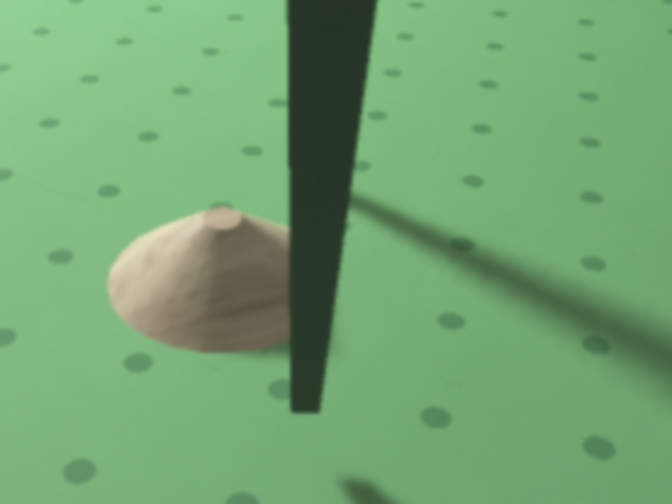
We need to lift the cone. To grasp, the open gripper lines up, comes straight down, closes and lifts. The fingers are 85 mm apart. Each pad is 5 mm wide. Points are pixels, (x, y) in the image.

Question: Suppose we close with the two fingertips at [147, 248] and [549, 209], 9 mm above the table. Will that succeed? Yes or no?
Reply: No
